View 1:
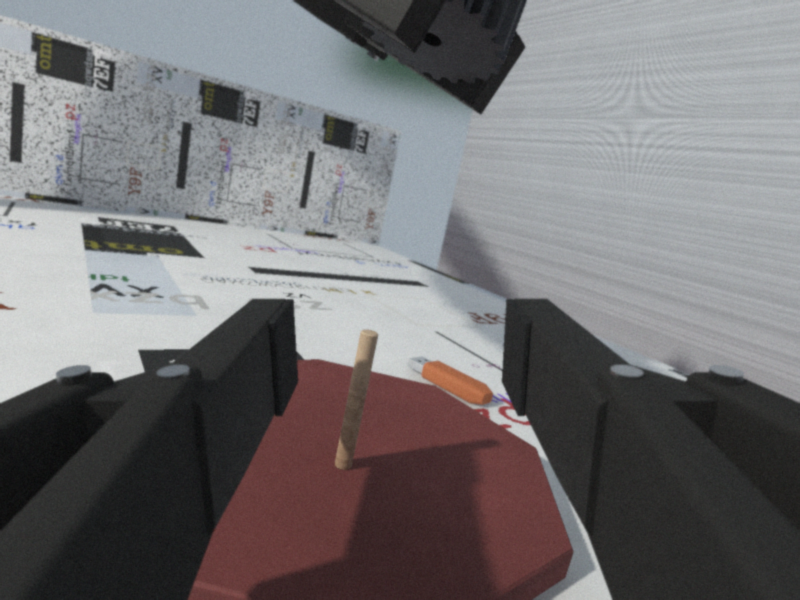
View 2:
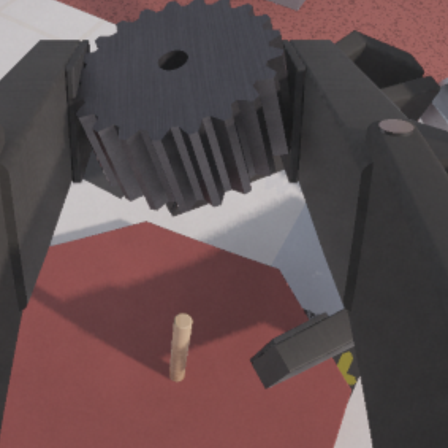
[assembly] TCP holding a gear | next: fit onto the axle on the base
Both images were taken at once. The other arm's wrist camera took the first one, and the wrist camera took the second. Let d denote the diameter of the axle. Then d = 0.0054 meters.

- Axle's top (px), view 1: (369, 332)
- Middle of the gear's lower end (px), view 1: (431, 39)
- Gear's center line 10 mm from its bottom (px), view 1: (444, 4)
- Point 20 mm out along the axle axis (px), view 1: (382, 266)
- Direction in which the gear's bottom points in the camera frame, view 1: [-0.35, 0.94, -0.04]
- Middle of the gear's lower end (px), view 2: (196, 132)
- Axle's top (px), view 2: (183, 320)
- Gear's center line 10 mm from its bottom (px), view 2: (184, 95)
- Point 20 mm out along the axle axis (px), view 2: (186, 288)
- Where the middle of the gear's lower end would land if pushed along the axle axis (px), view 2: (177, 320)
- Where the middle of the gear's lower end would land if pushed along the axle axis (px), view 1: (372, 331)
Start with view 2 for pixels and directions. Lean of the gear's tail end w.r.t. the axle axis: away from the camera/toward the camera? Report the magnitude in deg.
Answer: 0°
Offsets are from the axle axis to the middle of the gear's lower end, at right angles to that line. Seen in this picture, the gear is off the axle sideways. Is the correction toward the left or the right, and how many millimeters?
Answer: Toward the right, 2 mm
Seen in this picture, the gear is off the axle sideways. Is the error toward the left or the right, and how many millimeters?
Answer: Toward the left, 2 mm
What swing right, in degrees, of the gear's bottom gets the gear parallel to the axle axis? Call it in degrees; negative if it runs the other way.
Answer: -17
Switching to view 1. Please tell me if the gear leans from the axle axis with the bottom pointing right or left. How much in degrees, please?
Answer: Left, 9°
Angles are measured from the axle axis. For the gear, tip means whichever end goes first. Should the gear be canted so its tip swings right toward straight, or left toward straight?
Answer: Right
